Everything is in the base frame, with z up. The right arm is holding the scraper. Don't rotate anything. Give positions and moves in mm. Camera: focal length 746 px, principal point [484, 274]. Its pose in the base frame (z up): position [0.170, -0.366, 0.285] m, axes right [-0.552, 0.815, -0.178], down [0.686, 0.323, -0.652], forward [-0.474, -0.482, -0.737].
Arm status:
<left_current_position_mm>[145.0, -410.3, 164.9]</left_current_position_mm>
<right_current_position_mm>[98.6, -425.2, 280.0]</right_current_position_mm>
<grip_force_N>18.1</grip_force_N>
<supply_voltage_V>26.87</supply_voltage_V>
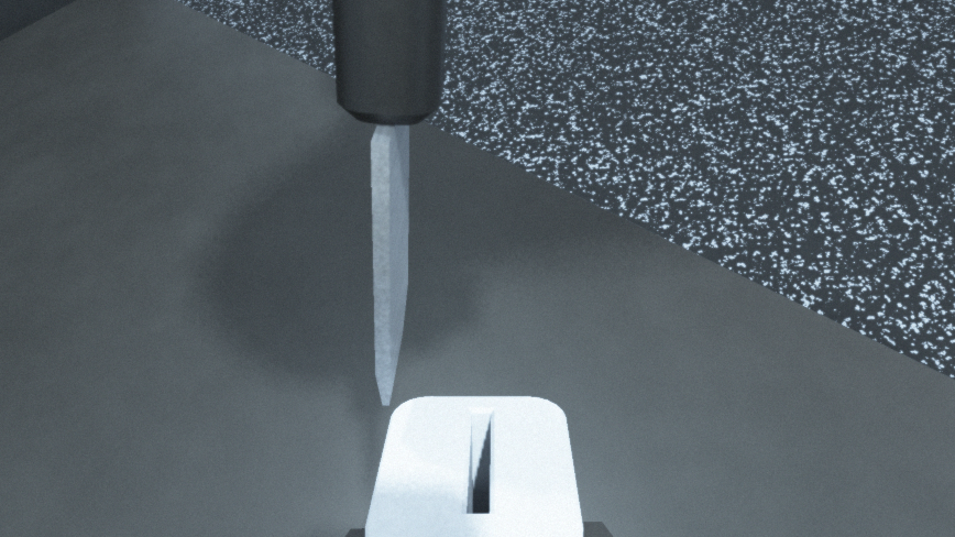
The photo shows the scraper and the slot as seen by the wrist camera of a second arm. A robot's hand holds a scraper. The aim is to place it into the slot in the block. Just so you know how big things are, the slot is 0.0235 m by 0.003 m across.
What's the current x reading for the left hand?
145.0 mm

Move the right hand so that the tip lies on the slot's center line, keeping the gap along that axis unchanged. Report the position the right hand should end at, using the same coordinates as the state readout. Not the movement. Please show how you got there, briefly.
Now at [98.6, -425.2, 280.0]
Move by [1.2, 17.9, 3.0]
x: 98.6 + 1.2 = 99.8
y: -425.2 + 17.9 = -407.3
z: 280.0 + 3.0 = 283.0
Answer: [99.8, -407.3, 283.0]

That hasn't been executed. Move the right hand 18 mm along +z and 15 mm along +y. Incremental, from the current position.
[0.0, 15.0, 18.0]
